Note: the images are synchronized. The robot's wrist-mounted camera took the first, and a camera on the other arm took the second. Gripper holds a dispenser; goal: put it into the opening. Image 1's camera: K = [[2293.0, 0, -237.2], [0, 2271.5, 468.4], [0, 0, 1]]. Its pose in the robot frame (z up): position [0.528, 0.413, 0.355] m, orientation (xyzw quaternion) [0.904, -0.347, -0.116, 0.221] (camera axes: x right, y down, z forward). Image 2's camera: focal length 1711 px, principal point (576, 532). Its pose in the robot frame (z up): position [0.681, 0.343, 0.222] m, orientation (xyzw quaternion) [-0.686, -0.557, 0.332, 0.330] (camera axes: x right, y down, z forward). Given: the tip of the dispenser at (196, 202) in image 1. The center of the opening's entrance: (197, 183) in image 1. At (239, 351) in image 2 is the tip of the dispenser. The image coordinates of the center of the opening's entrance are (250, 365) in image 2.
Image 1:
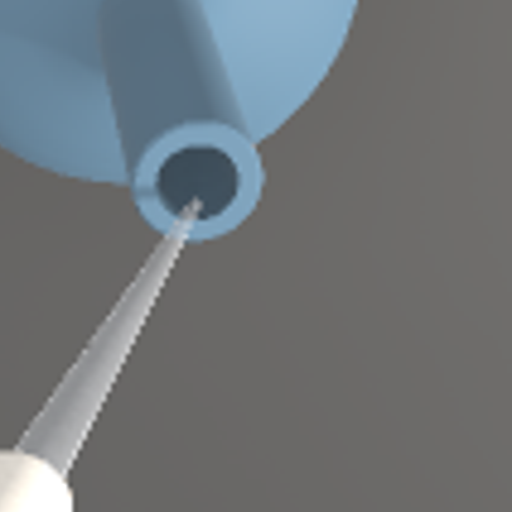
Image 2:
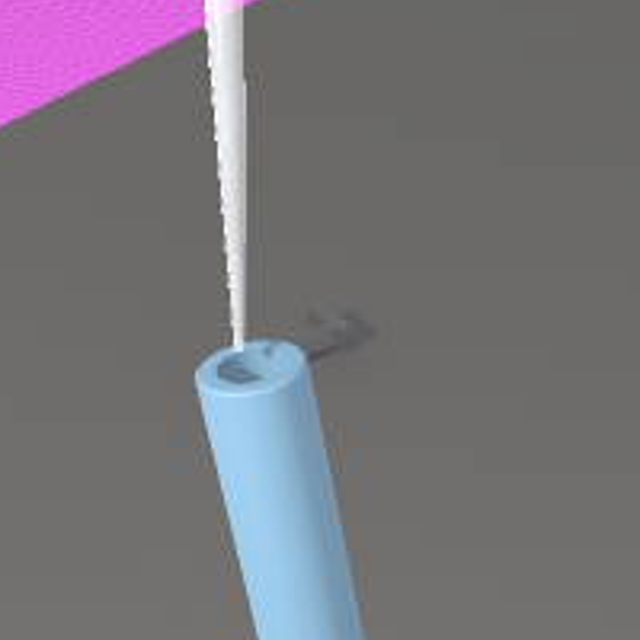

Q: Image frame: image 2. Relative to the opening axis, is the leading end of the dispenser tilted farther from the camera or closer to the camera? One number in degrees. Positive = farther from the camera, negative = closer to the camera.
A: -22
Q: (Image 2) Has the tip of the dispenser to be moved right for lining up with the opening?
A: yes
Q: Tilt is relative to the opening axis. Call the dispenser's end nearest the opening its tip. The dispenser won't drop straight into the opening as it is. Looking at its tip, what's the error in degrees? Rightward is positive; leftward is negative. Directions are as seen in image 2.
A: -10°
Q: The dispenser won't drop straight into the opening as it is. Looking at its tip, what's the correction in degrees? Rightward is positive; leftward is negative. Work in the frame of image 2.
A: +10°
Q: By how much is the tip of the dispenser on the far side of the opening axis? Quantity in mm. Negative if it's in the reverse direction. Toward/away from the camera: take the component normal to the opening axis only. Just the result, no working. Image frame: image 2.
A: 1.2
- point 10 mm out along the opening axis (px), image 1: (207, 219)
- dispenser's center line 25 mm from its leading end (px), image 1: (123, 324)
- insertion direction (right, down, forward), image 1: [0.06, -0.48, 0.88]
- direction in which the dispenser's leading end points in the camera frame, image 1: [0.42, -0.57, 0.71]
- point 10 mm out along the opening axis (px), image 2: (234, 292)
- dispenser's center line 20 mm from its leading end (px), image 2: (232, 184)
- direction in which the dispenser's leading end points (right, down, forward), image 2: [0.01, 0.98, 0.19]
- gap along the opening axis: 1.6 mm
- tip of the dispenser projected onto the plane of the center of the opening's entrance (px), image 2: (242, 362)
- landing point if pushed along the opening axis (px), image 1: (195, 196)
